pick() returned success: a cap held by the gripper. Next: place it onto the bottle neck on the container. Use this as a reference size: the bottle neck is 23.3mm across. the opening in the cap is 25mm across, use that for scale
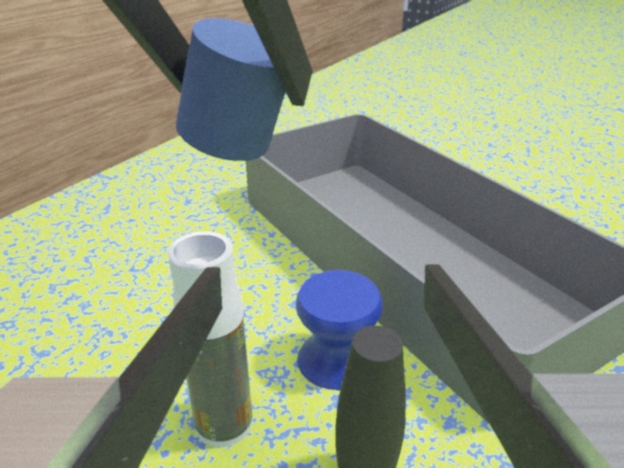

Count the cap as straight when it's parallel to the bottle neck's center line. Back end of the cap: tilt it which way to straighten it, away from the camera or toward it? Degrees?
Away from the camera, 9°

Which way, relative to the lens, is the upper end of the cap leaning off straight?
Toward the lens

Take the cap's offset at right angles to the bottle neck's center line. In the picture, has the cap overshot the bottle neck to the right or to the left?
It has overshot to the right.

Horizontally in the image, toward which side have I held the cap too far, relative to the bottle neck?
The right.

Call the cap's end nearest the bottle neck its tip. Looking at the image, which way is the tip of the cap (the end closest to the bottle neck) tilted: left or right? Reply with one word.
left

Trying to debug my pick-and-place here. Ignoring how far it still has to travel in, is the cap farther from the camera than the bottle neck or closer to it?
Closer
